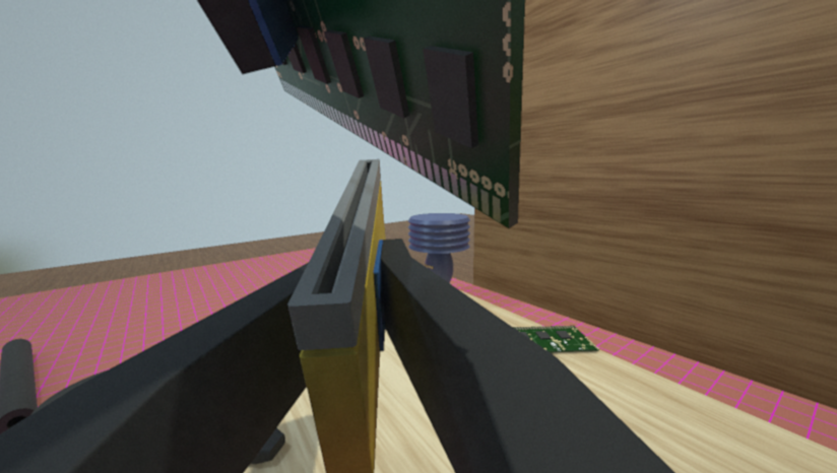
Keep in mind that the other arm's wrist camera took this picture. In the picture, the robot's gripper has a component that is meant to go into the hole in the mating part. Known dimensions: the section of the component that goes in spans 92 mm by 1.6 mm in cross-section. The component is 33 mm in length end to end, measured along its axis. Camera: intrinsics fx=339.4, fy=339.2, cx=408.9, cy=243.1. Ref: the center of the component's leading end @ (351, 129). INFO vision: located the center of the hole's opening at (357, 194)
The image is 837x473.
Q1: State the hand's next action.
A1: Swing the component's back end 12° right and 17° away from the camera, pivoting on its leading end. Roll it 29° clockwise, as seen from its back end. Shift the component 8 mm away from the camera. Then guide it straight in.
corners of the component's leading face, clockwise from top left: (287, 93), (292, 91), (504, 216), (495, 221)
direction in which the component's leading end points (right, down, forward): [0.19, 0.72, 0.67]
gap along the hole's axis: 17 mm
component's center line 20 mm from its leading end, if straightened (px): (340, 20)
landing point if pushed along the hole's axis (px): (359, 203)
